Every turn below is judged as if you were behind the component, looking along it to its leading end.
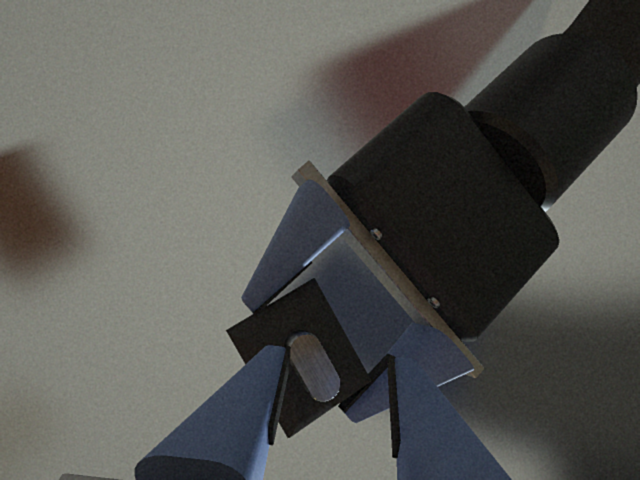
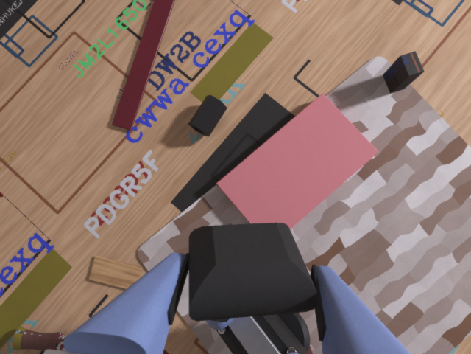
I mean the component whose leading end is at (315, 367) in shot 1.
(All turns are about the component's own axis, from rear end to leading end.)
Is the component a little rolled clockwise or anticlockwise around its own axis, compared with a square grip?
anticlockwise
